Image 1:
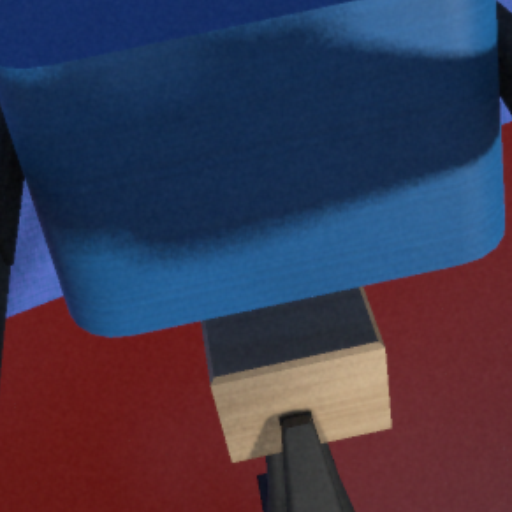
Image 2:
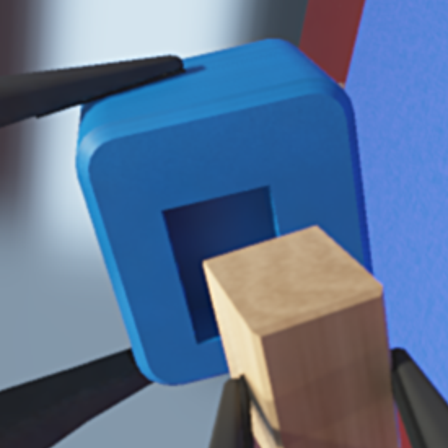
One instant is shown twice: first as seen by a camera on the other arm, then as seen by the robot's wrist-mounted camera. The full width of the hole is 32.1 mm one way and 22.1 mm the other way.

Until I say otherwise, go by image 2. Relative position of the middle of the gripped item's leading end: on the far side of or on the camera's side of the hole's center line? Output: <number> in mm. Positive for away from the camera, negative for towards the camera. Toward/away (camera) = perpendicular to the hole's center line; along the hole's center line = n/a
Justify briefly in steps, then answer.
Image 2: leading end at (274, 318), hole at (231, 268)
Image 1: leading end at (284, 313), hole at (243, 202)
Let g be the gap along the axis, d the offset away from image 2's camera, and s the offset to the right in image 2
s ≈ 4.5 mm
In image 2 it looks 10.4 mm out along the axis: 0.46 g + 0.89 d - 0.03 s = 10.4
In image 1 it looks 20.0 mm out along the axis: 0.79 g - 0.05 d - 0.61 s = 20.0
Solving: g = 28.6 mm, d = -2.9 mm
Final answer: -2.9
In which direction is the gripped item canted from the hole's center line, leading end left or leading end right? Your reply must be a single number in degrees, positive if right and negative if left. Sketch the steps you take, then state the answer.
Leading end at (274, 318)
20 mm back along its center line: (318, 376)
If it were straight, that would be at (299, 382)
The difference has a component of 20.1 px right
At about 6.57 px/mm, that's 20.1 / 6.57 = 3.1 mm
Its rear end leans asin(3.1 / 20) = 9° that way, so its leading end points left
Final answer: -9
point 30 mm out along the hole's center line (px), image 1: (271, 341)
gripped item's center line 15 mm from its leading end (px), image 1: (293, 363)
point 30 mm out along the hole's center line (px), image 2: (256, 343)
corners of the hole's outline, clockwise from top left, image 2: (160, 210), (270, 184), (295, 320), (197, 345)
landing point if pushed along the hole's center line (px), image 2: (248, 250)
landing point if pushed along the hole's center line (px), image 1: (259, 182)
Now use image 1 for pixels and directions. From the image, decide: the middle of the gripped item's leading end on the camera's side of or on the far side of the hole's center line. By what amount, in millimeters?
4.2 mm to the far side
